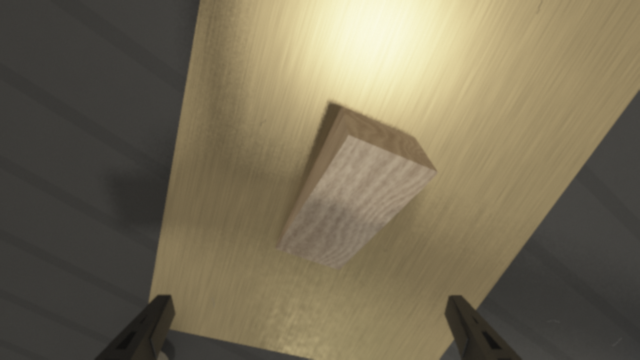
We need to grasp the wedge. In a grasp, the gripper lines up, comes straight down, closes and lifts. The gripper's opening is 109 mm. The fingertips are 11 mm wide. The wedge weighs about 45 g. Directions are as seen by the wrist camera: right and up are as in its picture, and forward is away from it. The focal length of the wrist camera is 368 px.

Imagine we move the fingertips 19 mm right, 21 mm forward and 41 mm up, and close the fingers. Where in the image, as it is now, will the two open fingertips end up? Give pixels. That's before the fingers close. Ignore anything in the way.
(233, 199) and (471, 201)

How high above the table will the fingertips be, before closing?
25 mm

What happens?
It slips out of the fingers as they lift.

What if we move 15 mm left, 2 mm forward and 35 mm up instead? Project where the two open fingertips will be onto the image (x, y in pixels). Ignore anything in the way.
(139, 214) and (408, 216)

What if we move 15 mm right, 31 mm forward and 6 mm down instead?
(229, 294) and (454, 294)

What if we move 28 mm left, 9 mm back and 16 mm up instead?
(88, 270) and (380, 271)
